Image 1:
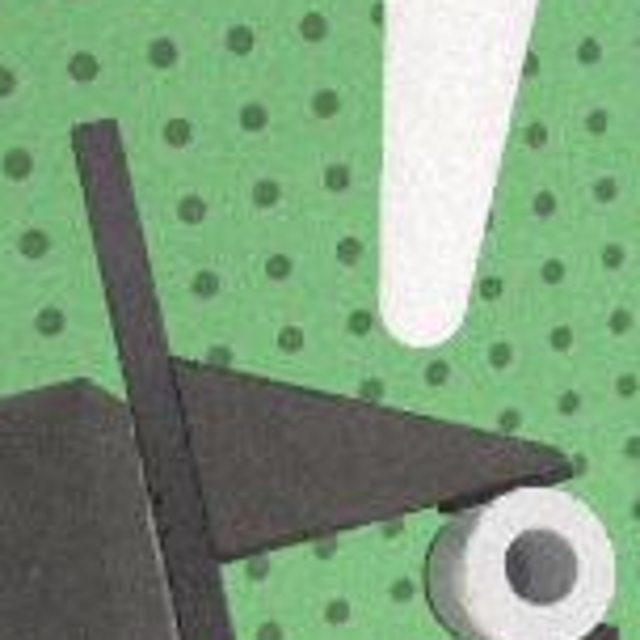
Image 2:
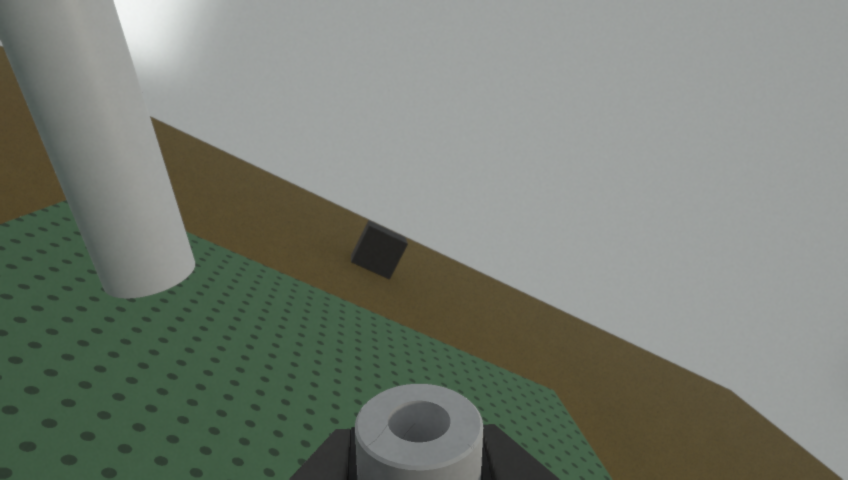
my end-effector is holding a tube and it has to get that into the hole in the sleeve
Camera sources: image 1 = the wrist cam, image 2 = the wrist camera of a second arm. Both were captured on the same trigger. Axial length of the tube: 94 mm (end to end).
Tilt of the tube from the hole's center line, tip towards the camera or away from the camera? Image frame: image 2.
away

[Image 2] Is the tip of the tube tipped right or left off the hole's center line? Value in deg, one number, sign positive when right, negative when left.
6

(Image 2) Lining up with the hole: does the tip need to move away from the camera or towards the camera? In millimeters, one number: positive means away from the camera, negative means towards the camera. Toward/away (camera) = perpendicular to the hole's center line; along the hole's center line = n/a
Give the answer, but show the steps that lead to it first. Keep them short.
Image 2: tip at (150, 273), hole at (419, 420)
Image 1: tip at (422, 304), hole at (541, 566)
Let g be the gap along the axis, d the offset away from image 2's camera, and s the offset to the right in image 2
s ≈ -28.6 mm
In image 2 it looks 13.5 mm out along the axis: 0.78 g + 0.61 d + 0.14 s = 13.5
In image 1 it looks -5.8 mm out along the axis: 0.27 g + 0.94 d + 0.22 s = -5.8
Solving: g = 28.4 mm, d = -7.6 mm
Answer: 7.6

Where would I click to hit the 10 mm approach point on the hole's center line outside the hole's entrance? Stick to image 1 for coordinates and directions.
(566, 560)

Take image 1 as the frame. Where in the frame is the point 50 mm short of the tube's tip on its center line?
(451, 69)

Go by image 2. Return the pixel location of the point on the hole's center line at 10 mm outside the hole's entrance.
(419, 359)

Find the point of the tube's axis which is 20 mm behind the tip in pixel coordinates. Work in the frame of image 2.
(73, 61)

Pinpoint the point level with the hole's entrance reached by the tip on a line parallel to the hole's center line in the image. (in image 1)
(377, 364)
